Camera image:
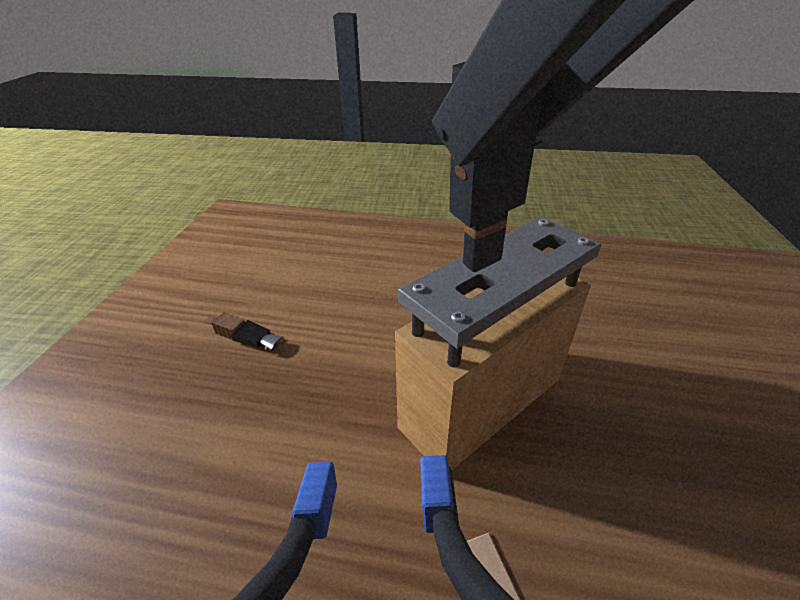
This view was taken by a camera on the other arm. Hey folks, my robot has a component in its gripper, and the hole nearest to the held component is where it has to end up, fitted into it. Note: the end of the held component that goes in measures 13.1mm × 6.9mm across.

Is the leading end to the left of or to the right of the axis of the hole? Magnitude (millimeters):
1.3 mm right

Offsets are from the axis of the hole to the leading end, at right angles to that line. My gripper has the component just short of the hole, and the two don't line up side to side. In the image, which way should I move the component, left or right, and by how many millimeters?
Left, 1.3 mm

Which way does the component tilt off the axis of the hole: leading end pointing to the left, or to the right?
Right

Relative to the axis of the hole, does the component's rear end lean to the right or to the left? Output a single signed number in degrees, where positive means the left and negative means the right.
2

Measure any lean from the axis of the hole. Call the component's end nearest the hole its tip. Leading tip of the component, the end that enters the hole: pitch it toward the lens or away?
Toward the lens

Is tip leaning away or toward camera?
away

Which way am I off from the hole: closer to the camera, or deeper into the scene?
Closer to the camera.

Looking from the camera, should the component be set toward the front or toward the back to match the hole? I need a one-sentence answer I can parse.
It should be set toward the back.

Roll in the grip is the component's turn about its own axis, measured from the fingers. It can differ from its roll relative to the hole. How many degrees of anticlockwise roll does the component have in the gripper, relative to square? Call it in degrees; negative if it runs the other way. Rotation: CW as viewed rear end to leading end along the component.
-8

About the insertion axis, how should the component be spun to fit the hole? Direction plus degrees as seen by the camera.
CCW 8°

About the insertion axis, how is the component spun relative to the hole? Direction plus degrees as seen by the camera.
CW 8°

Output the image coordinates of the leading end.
(482, 261)

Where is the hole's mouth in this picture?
(475, 285)

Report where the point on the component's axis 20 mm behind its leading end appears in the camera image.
(486, 212)

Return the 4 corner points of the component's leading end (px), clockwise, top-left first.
(462, 262), (490, 249), (502, 259), (473, 273)

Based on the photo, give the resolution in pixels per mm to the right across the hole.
2.7

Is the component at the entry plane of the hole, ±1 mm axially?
No

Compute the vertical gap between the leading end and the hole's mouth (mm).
12.8

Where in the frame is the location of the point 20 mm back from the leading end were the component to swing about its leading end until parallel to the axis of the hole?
(489, 209)

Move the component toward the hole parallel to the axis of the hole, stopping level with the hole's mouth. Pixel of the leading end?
(478, 289)
